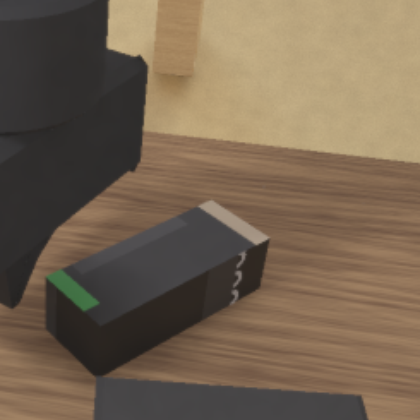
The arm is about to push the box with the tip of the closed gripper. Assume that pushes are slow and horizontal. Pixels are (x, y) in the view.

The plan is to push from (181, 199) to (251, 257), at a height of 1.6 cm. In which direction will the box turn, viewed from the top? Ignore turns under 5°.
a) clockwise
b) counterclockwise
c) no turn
a
